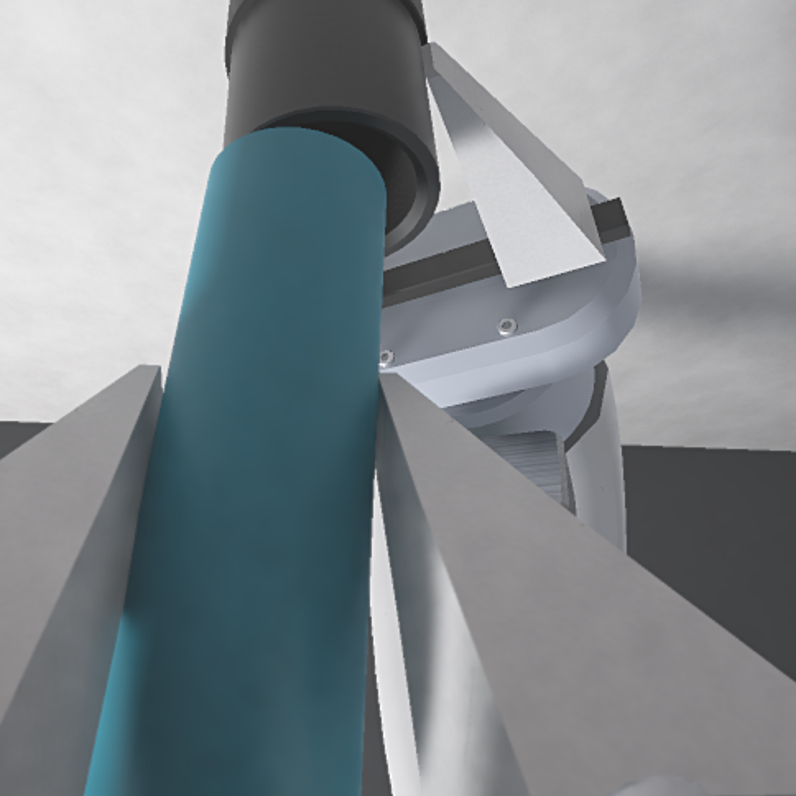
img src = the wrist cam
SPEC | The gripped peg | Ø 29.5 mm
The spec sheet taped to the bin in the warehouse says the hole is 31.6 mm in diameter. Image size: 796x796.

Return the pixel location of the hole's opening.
(329, 200)
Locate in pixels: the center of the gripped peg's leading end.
(298, 187)
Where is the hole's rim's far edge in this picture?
(328, 257)
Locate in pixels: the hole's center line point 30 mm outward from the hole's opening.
(333, 339)
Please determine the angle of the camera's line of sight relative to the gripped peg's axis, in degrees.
47.4
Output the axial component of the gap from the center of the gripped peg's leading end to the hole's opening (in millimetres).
5
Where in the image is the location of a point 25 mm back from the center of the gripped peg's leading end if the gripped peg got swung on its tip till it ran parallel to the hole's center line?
(297, 309)
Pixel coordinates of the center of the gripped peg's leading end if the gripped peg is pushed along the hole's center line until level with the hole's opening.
(298, 168)
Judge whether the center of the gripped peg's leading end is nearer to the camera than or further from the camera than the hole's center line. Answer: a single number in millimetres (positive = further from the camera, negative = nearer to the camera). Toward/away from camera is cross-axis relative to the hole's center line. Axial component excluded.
-7
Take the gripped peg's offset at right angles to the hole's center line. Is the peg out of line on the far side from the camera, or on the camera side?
On the camera side, 7 mm.
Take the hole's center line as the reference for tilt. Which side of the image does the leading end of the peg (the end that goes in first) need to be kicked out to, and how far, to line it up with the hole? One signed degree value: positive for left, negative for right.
5.1°
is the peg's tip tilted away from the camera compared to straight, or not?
no
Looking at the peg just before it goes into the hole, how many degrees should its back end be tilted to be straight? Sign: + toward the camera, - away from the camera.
+3.0°
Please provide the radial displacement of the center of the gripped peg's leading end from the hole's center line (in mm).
9
